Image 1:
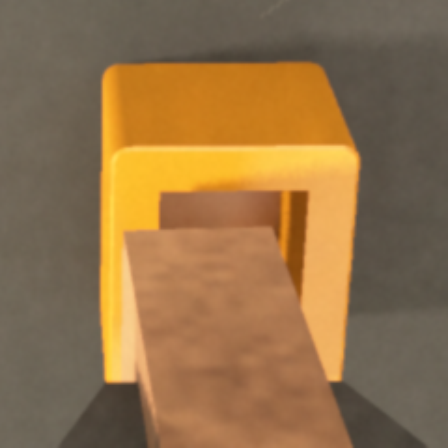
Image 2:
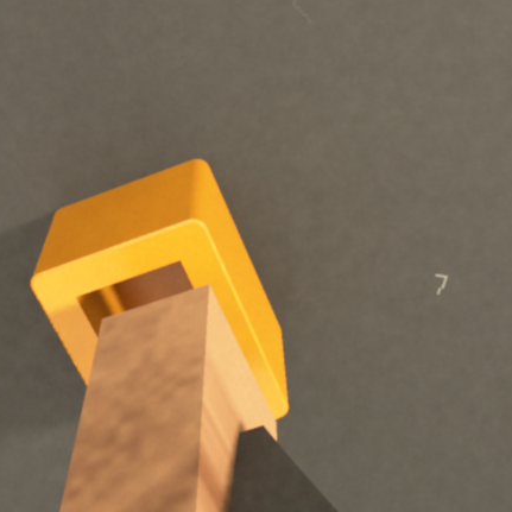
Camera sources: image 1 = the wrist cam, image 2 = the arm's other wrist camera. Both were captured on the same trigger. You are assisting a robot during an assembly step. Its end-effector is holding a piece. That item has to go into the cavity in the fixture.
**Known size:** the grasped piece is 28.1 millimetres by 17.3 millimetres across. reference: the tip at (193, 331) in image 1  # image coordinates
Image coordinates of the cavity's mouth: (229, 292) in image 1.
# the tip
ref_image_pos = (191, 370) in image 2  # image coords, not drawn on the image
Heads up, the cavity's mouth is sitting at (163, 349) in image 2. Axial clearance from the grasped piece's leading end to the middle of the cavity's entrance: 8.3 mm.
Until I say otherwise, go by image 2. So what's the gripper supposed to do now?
Tilt the piece's rear end 3° towards the camera, pivoting on its tip. Move the piece 5 mm left and 2 mm away from the camera. Then slide it straight in.
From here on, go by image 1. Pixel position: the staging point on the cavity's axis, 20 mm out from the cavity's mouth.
(250, 392)
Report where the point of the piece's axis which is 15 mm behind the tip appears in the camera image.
(211, 406)
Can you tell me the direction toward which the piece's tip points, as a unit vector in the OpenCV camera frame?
[-0.03, -0.35, 0.94]
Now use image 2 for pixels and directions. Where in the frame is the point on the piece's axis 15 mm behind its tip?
(186, 436)
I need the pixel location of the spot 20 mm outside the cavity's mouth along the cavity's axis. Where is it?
(155, 428)
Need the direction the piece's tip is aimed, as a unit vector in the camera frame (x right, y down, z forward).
[0.02, -0.50, 0.87]
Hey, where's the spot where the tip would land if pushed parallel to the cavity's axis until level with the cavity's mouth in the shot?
(193, 340)
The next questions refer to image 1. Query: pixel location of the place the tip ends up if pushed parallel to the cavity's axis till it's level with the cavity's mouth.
(187, 291)
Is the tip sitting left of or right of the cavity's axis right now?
Left
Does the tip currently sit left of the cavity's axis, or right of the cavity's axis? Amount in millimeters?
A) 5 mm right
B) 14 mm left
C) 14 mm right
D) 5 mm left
D
